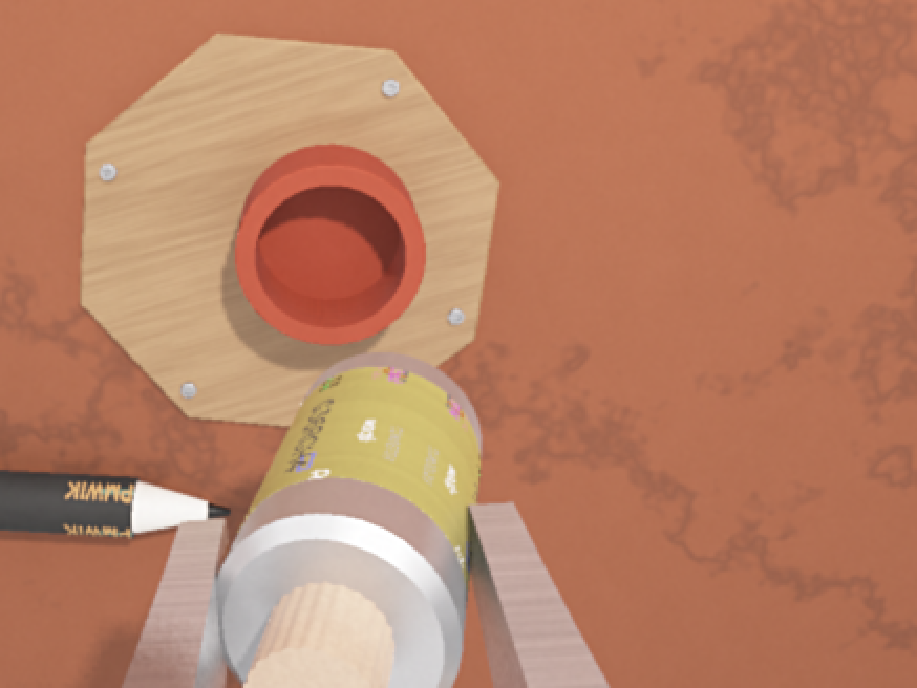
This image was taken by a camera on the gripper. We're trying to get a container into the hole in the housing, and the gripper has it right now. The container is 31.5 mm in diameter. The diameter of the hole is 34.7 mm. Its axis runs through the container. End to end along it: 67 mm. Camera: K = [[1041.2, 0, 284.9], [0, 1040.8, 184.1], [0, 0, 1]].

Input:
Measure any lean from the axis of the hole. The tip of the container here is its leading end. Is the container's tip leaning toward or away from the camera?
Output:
It's leaning away from the camera.
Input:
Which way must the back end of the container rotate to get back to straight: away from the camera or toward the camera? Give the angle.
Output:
Away from the camera, 4°
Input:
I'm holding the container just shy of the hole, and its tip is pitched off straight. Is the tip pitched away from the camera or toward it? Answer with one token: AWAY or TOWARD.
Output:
AWAY
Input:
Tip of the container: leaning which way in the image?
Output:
Right
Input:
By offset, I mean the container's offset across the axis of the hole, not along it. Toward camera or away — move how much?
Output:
10 mm toward the camera.
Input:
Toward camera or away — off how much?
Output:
10 mm away from the camera.
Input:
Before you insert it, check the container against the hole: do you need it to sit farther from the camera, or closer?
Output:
Closer
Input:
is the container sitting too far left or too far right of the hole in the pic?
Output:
too far right
